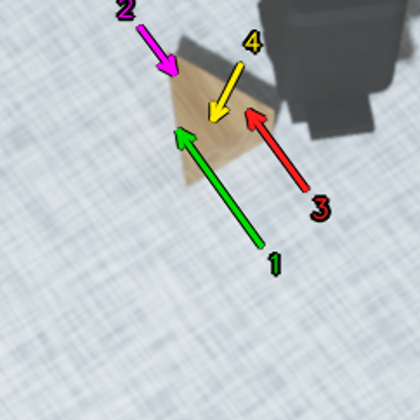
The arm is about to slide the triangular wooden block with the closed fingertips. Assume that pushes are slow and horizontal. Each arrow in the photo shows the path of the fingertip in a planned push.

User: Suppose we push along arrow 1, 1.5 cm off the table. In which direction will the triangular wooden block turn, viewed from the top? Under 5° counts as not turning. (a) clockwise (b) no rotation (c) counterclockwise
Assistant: a

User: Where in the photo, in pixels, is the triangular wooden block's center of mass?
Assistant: (208, 120)

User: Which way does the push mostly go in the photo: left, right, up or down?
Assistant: up

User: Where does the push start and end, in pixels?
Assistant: From (261, 245) to (179, 131)
